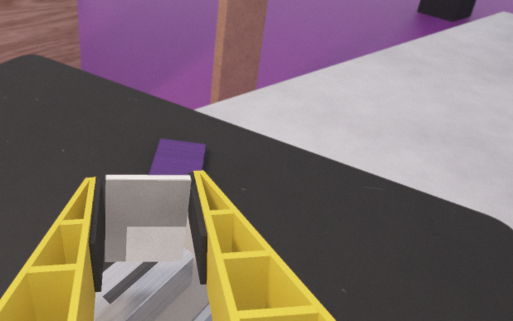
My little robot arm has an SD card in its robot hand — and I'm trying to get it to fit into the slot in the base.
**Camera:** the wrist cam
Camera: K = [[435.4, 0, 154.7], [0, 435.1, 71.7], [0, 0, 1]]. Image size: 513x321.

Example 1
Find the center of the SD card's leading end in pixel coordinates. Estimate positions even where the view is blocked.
(143, 259)
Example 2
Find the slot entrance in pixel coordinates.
(136, 274)
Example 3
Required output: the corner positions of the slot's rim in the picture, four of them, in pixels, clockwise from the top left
(102, 296), (159, 248), (167, 254), (110, 304)
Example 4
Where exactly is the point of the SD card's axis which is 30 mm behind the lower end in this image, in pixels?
(148, 182)
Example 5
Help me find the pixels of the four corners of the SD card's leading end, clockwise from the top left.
(105, 256), (181, 256), (182, 261), (105, 262)
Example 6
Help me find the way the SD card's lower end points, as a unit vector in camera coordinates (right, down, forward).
[-0.05, 0.91, 0.42]
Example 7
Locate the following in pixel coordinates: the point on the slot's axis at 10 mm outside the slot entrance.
(136, 252)
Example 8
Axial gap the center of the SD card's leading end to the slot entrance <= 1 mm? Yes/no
no
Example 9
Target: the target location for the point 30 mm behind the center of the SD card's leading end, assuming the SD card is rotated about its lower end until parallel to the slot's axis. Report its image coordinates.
(144, 184)
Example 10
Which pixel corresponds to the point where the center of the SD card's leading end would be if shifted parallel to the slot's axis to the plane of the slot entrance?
(143, 277)
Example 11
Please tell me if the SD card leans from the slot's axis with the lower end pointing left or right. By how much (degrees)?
left, 2°
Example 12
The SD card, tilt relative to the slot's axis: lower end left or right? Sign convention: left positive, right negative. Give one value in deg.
2
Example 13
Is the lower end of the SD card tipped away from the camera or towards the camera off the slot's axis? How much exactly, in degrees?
towards, 1°
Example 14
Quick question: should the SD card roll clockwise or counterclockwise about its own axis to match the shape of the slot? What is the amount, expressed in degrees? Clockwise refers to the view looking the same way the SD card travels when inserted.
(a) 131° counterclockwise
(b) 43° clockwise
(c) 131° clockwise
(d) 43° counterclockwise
d
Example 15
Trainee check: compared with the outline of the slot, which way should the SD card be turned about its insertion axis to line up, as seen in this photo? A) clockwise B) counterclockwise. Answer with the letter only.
B
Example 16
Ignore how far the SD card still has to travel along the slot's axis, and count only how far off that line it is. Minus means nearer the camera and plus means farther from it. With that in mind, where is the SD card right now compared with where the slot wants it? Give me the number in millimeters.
-1.1 mm
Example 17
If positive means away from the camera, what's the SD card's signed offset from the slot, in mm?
-1.1 mm
